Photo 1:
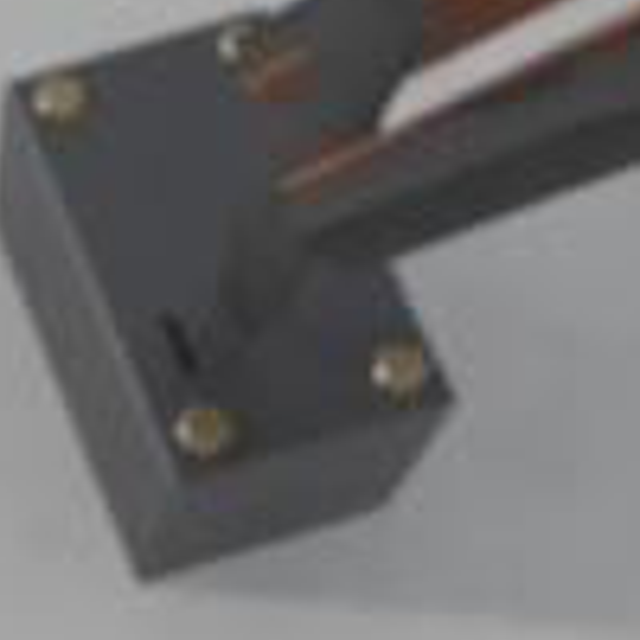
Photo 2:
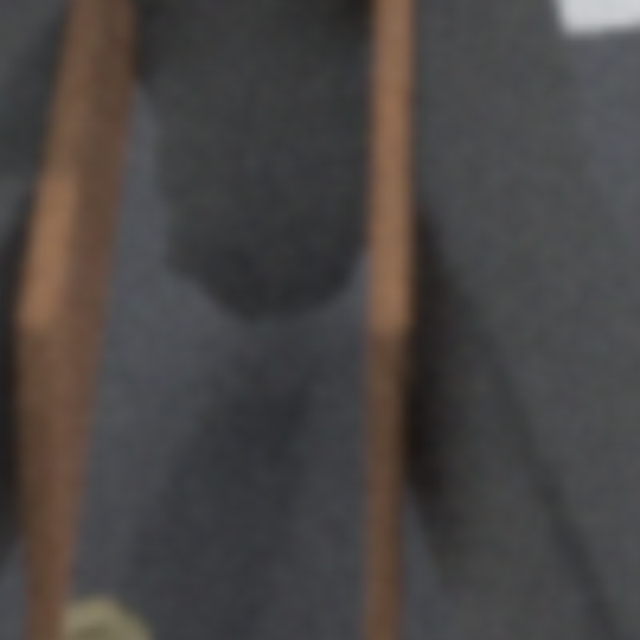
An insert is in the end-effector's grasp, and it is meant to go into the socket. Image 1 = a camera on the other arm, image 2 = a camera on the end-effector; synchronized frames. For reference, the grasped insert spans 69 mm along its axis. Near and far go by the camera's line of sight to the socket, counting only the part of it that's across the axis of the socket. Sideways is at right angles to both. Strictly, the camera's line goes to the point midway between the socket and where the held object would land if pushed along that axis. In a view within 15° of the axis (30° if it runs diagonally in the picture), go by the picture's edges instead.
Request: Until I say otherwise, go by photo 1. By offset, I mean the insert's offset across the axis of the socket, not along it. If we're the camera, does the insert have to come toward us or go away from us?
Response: toward us
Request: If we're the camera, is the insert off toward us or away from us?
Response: away from us
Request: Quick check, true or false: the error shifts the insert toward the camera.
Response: False
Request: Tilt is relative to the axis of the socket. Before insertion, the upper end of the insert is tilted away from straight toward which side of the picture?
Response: Right
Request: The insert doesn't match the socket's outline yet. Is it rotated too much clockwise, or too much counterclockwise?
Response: It's rotated too much counterclockwise.
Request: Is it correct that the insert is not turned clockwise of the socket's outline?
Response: Yes
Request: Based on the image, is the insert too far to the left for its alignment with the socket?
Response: No
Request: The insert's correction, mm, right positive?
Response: -5.2 mm
